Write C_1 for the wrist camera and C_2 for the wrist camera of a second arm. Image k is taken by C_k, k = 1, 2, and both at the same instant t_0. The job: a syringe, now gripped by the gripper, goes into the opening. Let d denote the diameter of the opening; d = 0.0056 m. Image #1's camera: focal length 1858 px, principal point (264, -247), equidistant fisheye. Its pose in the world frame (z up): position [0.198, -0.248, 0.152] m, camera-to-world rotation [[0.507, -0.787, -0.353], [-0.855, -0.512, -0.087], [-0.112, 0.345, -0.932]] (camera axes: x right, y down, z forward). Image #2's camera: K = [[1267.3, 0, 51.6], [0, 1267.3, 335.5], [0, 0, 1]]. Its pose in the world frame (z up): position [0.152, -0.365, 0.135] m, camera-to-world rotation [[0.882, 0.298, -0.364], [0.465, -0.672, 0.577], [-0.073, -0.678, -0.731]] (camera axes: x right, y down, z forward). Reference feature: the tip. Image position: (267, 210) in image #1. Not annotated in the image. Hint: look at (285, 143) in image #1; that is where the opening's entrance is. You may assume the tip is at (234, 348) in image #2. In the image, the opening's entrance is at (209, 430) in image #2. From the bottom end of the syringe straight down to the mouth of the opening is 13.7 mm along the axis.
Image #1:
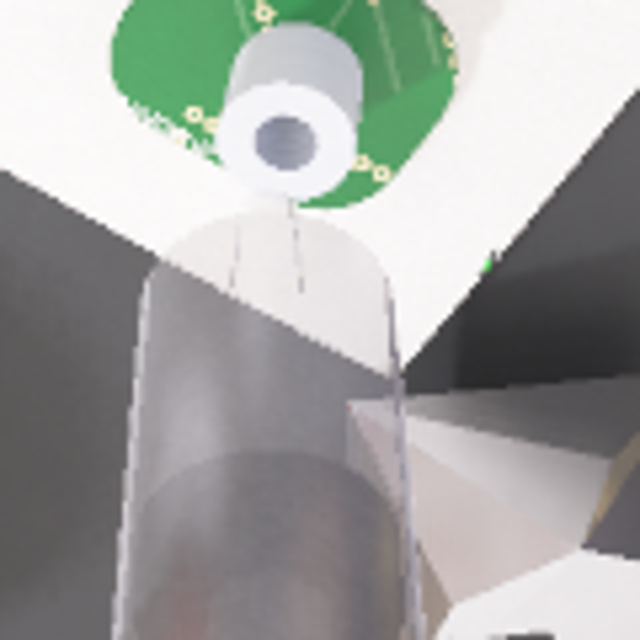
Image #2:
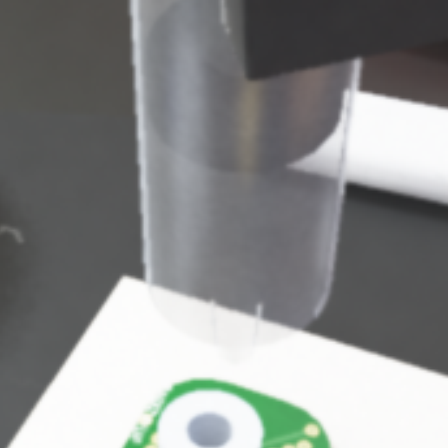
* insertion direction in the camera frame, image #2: [0.07, 0.68, 0.73]
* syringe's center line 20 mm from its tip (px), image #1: (267, 380)
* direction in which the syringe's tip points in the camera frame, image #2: [0.09, 0.59, 0.80]
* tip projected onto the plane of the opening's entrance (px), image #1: (285, 118)
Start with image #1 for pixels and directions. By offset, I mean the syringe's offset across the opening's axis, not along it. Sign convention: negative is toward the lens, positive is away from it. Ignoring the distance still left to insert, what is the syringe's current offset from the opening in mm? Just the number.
-2.4
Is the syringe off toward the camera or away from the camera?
toward the camera
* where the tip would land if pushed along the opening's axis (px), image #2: (230, 428)
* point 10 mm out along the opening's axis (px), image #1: (272, 209)
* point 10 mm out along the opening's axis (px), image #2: (211, 373)
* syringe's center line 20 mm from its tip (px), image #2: (239, 224)
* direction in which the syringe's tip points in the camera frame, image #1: [0.00, -0.37, 0.93]
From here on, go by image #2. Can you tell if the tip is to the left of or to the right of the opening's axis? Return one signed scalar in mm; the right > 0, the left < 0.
2.4
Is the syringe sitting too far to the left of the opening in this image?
No
